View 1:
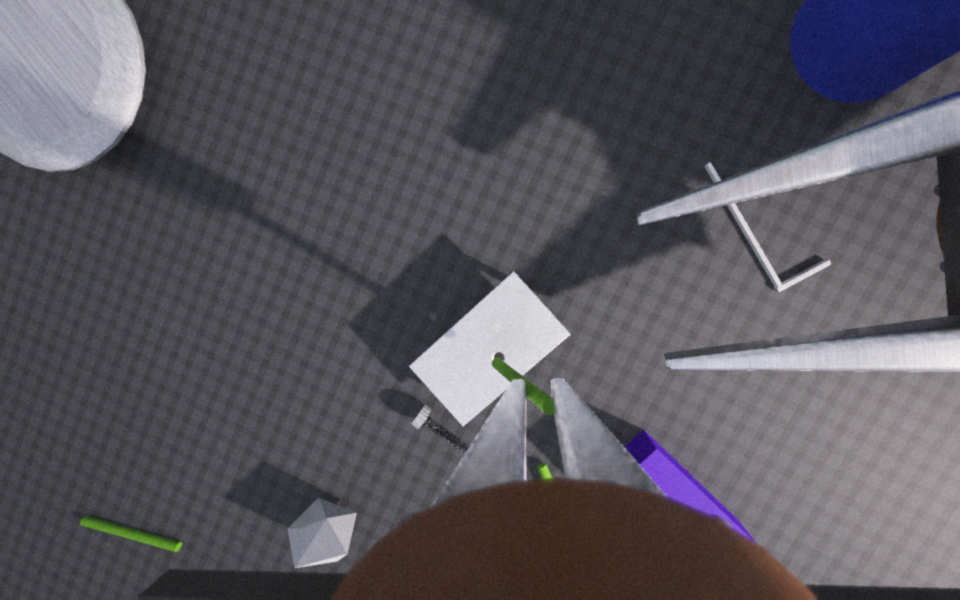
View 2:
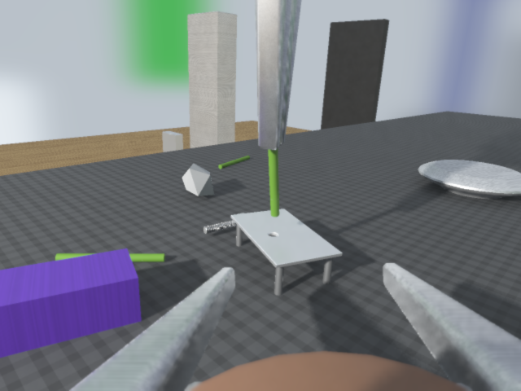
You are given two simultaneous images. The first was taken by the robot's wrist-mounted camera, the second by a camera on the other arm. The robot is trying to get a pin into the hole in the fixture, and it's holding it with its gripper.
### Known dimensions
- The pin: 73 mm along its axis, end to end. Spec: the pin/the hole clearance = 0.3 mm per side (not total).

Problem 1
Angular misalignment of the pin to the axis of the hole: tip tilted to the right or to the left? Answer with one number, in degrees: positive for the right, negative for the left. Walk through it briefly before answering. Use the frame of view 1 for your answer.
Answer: Tip at (496, 363)
50 mm back along its center line: (528, 389)
If it were straight, that would be at (488, 392)
The difference has a component of 40.3 px to the right
At about 2.45 px/mm, that's 40.3 / 2.45 = 16.4 mm
Its tail end leans asin(16.4 / 50) = 19° that way, so its tip points to the left
=> -19
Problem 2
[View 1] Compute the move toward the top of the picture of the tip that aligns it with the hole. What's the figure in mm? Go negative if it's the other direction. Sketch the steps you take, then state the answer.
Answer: Tip at (496, 363), hole at (498, 358)
Gap along the axis ≈ 15.0 mm
Pushed straight in, it lands at (498, 356)
Its miss has a component of 1.3 px toward the top of the picture
Scale that way ≈ 1.76 px/mm
Offset = 1.3 / 1.76 = 0.7 mm
=> -0.7
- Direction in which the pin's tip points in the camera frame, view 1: [-0.23, -0.06, 0.97]
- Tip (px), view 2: (275, 214)
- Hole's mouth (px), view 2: (272, 234)
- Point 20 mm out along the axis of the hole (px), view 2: (274, 207)
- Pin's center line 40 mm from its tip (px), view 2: (273, 164)
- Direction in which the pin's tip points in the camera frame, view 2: [0.05, 0.80, 0.60]
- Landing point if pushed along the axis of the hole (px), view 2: (274, 234)
